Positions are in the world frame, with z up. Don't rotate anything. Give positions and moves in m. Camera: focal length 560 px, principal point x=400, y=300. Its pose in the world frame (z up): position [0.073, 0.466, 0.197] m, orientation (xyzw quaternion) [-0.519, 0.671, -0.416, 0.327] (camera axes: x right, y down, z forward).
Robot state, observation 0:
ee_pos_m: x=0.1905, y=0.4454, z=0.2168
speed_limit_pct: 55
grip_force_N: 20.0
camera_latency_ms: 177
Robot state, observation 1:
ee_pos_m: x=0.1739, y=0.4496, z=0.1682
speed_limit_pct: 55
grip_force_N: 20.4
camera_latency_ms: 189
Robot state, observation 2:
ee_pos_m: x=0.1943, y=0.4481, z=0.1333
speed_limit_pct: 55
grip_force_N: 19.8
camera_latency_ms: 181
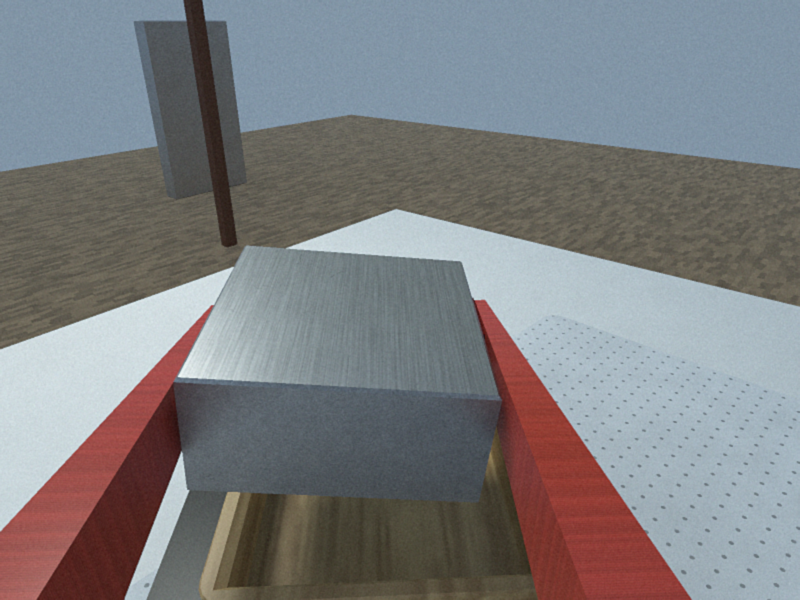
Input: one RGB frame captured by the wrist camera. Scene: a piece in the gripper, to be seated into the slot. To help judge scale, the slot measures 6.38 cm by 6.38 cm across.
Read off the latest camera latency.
181 ms
